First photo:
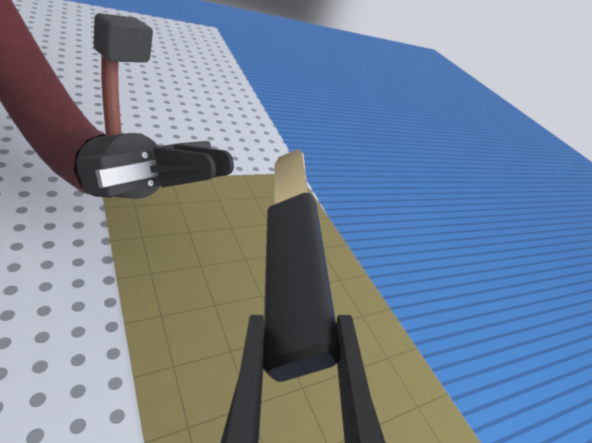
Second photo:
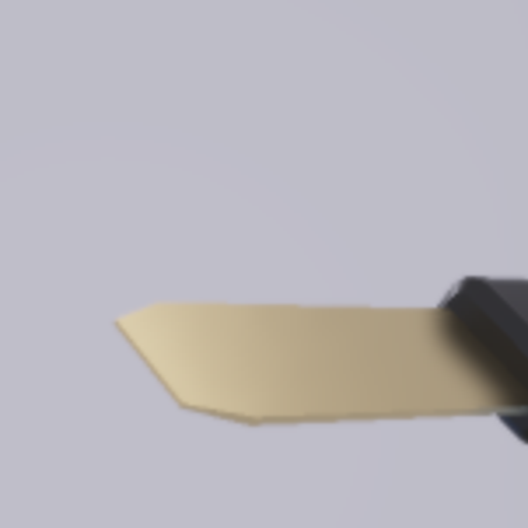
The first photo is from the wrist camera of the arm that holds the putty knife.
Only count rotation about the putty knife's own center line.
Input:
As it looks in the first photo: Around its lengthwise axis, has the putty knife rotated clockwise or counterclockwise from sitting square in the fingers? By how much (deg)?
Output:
counterclockwise, 24°

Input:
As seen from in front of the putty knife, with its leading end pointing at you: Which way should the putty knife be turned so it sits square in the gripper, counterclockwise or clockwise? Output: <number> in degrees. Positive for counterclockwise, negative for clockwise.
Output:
24

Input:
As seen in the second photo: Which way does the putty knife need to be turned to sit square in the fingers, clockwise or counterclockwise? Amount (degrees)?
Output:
counterclockwise, 24°
